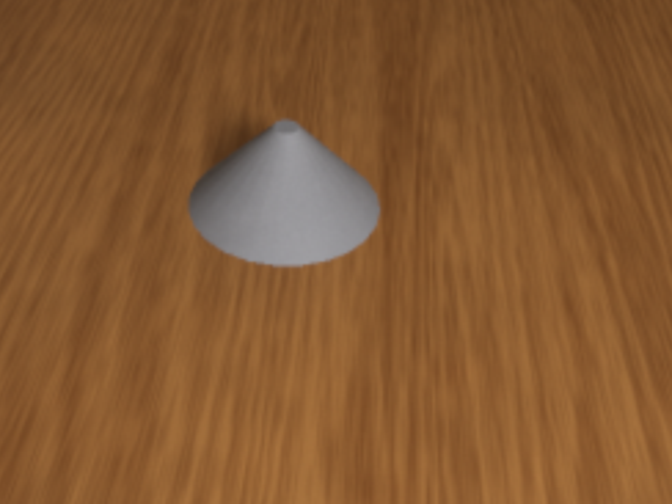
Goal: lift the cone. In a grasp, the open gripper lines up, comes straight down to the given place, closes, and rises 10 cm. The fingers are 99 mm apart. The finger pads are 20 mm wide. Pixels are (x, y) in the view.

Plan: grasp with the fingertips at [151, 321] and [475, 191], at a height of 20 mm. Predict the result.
The fingers miss it, and close on air.
